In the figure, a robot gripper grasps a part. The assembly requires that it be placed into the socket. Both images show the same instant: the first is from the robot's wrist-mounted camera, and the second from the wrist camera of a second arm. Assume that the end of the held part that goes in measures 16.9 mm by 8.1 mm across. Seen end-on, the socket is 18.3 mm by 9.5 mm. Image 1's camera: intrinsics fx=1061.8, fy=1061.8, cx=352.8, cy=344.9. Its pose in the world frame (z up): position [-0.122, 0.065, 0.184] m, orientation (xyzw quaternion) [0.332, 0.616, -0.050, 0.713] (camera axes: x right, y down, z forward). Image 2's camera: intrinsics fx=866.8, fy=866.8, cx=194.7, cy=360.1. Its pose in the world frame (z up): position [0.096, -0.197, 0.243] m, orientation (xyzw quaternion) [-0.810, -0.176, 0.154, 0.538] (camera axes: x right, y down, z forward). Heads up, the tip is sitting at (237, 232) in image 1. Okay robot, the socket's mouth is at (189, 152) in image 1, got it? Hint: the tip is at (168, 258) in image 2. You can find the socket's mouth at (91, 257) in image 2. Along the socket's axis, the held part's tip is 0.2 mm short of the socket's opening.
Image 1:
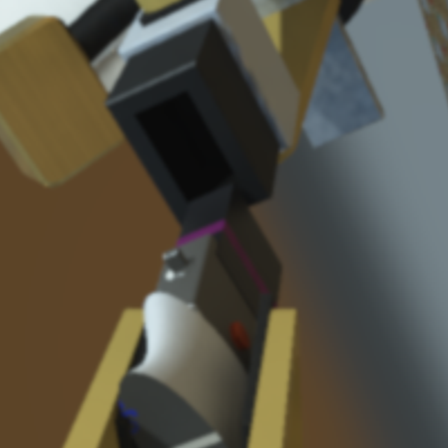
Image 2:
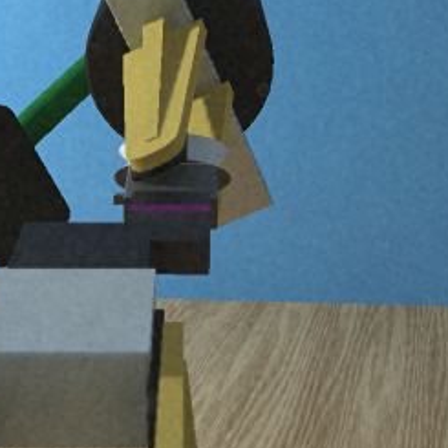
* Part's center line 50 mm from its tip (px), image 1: (197, 422)
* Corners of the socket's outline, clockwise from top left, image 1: (133, 114), (187, 90), (243, 189), (192, 211)
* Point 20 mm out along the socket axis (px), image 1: (170, 211)
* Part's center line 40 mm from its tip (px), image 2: (172, 178)
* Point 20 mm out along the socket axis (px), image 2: (100, 214)
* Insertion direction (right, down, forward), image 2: [0.00, 0.58, -0.82]
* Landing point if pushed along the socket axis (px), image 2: (168, 258)
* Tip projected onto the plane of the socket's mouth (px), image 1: (237, 231)
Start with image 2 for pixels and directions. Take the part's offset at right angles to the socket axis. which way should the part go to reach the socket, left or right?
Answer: left
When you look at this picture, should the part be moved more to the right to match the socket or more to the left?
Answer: left
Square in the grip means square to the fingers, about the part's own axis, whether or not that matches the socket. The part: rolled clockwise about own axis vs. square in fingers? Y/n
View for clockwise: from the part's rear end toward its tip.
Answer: No
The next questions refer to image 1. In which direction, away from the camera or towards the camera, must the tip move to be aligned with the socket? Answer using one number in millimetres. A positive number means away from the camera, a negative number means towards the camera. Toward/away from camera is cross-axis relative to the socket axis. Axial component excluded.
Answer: -11
